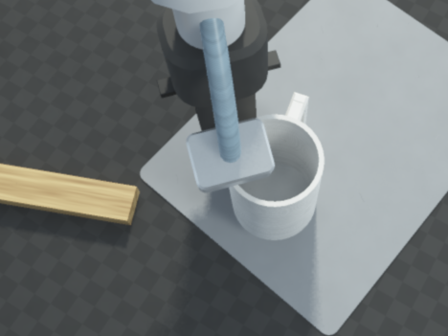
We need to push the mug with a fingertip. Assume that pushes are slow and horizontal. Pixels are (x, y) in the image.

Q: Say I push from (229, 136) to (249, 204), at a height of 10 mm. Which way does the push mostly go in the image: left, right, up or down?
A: down

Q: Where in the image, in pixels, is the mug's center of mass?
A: (276, 176)

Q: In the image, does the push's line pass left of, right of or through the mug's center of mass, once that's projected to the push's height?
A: Left of it

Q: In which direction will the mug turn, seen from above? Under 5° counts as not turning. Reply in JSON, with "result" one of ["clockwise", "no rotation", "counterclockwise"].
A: {"result": "counterclockwise"}
